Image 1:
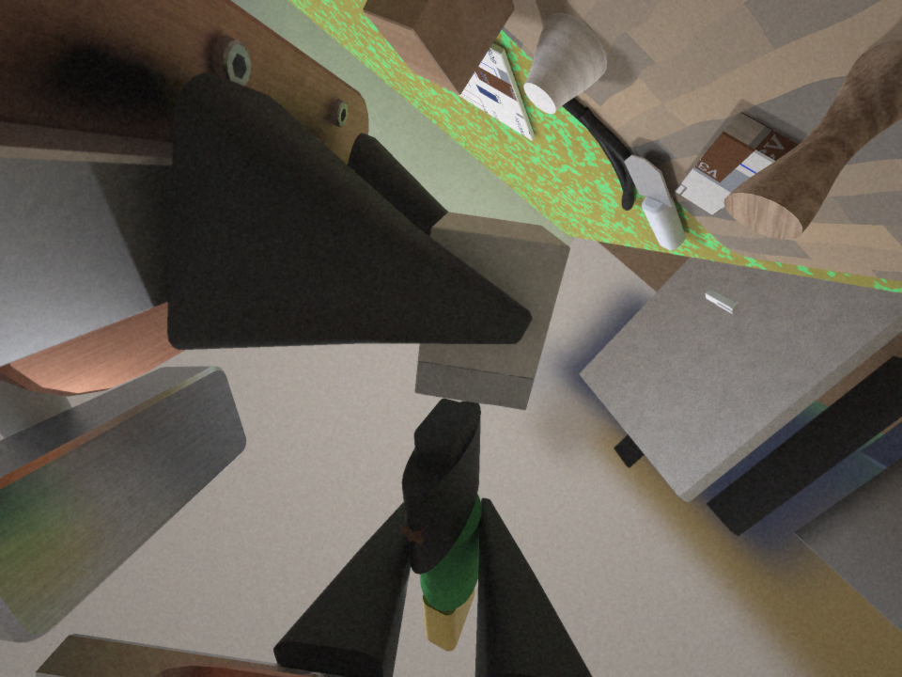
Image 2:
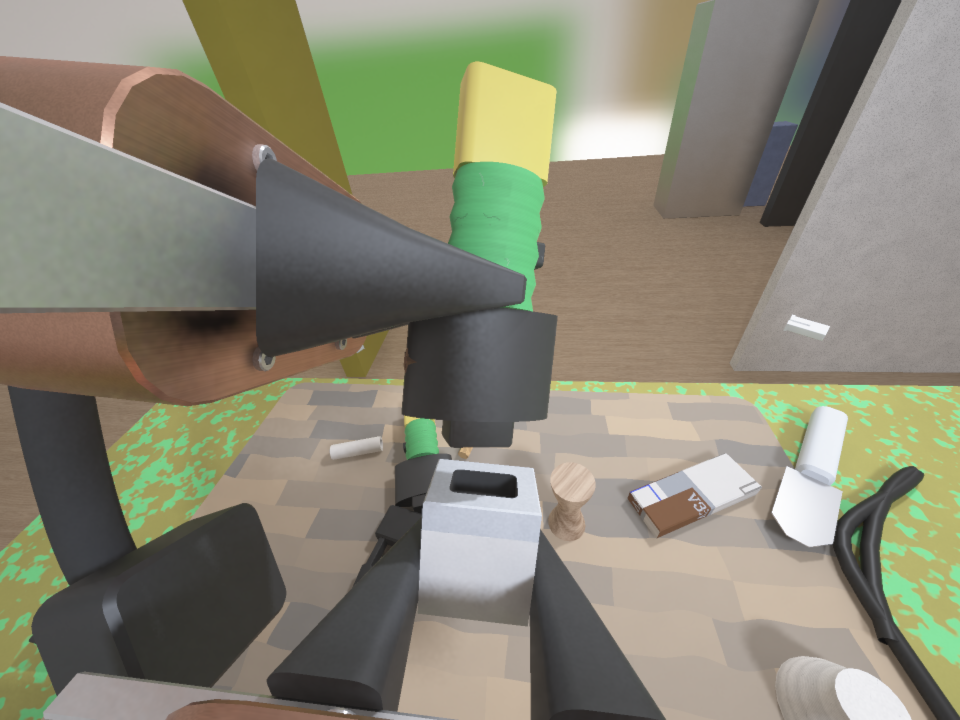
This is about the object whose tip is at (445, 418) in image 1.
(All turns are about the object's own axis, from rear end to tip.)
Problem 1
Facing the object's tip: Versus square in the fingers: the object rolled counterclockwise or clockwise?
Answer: Clockwise
